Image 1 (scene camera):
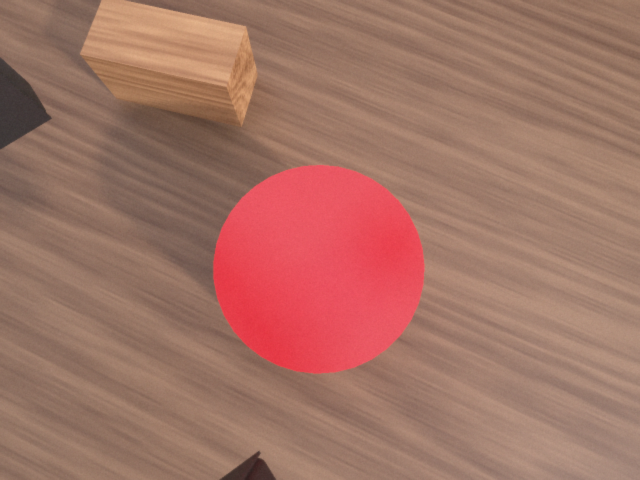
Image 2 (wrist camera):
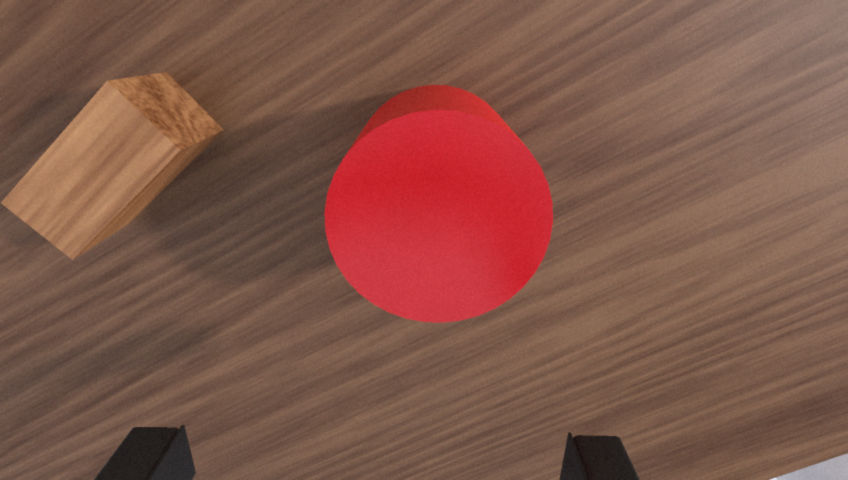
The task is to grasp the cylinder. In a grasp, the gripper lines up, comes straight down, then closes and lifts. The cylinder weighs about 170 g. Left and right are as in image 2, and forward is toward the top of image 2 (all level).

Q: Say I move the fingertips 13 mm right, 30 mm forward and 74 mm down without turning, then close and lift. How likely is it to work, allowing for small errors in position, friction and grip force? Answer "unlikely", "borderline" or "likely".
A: likely

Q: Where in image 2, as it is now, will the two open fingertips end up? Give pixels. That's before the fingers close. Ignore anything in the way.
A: (307, 216) and (555, 221)

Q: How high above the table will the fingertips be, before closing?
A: 27 mm

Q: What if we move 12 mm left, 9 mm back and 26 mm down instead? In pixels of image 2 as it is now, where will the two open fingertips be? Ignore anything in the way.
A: (196, 399) and (495, 405)

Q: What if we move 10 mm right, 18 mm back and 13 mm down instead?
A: (262, 458) and (581, 464)

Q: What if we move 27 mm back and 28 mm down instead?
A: (249, 439) and (529, 445)

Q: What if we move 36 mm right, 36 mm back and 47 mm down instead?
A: (370, 417) and (617, 421)

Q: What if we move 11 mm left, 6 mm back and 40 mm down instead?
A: (218, 360) and (493, 365)

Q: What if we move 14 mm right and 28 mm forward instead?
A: (229, 352) and (644, 360)
